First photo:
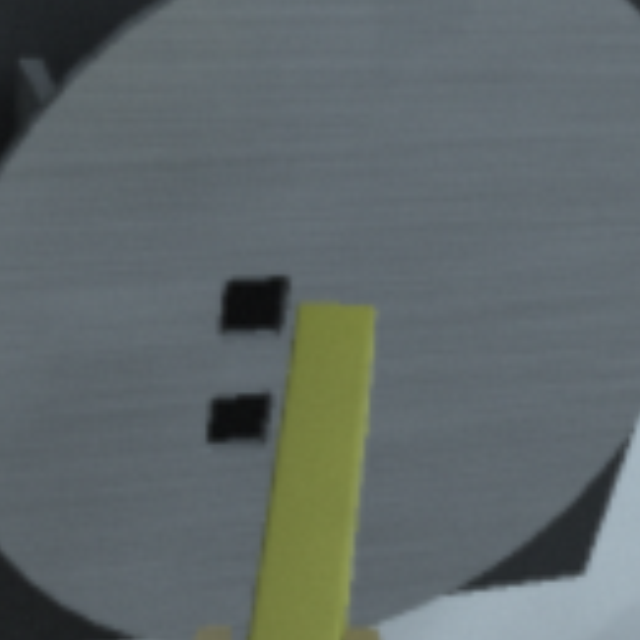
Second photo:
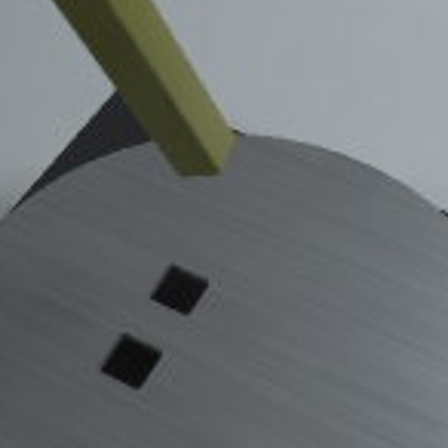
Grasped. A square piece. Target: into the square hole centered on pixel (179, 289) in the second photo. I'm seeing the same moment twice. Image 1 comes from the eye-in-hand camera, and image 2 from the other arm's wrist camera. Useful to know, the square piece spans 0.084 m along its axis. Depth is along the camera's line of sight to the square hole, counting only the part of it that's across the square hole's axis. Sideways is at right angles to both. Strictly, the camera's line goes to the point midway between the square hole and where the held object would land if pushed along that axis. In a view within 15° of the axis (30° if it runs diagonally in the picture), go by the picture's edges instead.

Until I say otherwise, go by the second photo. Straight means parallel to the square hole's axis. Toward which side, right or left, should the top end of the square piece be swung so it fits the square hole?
right

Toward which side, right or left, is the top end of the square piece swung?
left

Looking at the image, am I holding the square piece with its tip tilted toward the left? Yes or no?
No

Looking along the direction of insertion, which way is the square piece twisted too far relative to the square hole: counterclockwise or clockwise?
counterclockwise

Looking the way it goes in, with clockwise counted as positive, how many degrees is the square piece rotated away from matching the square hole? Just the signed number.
-9

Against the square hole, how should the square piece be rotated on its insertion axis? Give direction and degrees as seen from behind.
Clockwise 9°

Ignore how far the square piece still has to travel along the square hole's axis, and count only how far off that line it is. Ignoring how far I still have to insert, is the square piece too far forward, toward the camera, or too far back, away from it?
It's too far back.

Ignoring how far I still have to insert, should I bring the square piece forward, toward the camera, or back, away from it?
I should bring it forward.

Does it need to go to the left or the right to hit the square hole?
left

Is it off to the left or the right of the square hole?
right

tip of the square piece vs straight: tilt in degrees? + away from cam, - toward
-4°

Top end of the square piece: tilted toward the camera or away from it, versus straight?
Away

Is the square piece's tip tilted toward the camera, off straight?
Yes.
